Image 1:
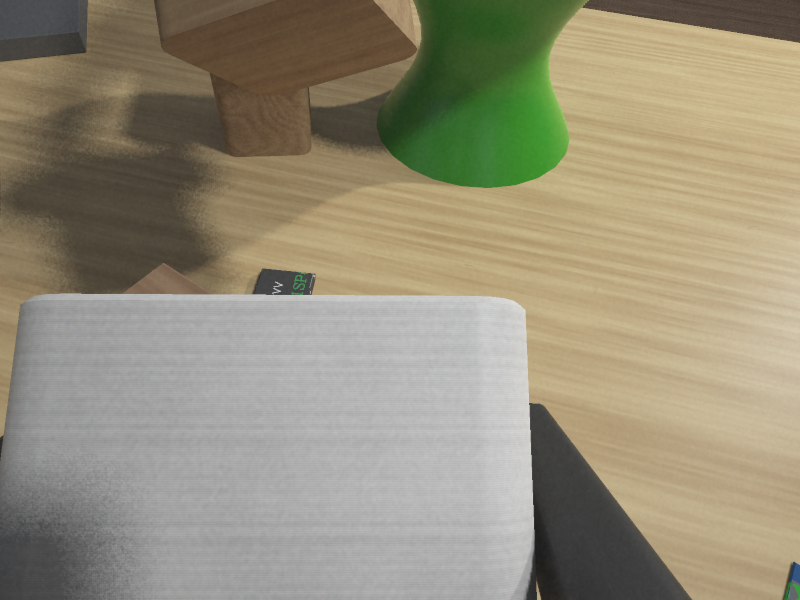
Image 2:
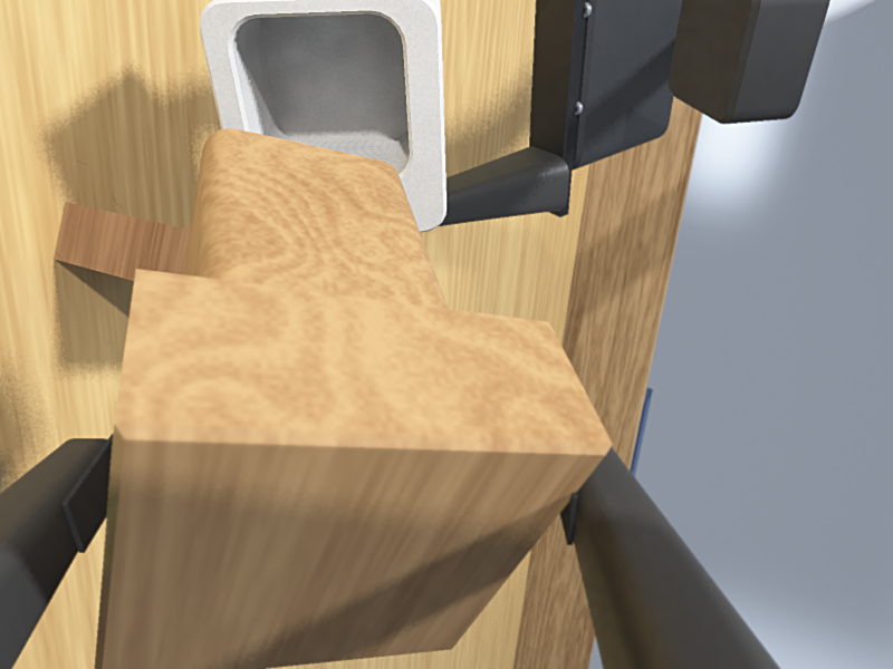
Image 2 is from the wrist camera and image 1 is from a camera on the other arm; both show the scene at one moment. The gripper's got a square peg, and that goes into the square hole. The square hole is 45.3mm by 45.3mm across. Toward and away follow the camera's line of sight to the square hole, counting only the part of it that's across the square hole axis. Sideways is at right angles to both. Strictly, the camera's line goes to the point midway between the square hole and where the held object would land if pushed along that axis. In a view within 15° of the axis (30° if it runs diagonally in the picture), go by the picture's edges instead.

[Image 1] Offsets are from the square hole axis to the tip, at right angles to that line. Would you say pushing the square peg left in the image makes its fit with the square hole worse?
Yes

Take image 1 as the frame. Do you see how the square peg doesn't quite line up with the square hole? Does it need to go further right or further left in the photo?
It needs to go further right.

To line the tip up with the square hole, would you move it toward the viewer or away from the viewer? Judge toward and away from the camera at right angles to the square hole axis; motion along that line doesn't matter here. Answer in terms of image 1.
Toward

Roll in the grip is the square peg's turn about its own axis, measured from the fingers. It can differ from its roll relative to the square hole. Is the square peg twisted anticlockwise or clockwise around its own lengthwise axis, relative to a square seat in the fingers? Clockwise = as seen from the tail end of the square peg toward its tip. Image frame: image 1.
Clockwise

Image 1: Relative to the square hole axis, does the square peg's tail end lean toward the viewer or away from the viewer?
Toward

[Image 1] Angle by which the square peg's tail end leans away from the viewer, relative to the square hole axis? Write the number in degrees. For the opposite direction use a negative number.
-11

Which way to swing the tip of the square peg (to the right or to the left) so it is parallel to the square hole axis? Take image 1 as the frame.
Left

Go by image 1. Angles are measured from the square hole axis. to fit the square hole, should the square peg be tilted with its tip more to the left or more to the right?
left

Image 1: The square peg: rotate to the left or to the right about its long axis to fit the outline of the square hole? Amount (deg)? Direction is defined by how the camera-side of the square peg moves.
Right, 21°

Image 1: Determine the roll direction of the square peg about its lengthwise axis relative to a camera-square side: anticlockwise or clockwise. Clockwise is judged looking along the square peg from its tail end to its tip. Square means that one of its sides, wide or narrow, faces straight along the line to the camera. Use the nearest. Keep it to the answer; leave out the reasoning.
Clockwise
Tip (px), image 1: [299, 50]
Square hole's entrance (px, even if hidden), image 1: [340, 331]
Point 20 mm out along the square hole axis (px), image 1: [342, 224]
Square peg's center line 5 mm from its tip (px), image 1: [295, 25]
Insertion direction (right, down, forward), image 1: [0.00, 0.98, -0.19]
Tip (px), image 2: [291, 228]
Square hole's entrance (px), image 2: [324, 105]
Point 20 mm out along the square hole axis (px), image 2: [314, 129]
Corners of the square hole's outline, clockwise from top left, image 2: [225, 19], [400, 13], [411, 179], [259, 184]
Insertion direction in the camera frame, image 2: [-0.02, -0.58, 0.81]
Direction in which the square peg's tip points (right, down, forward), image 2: [-0.24, -0.68, 0.69]
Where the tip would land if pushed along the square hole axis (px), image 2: [325, 138]
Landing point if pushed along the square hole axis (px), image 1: [288, 331]
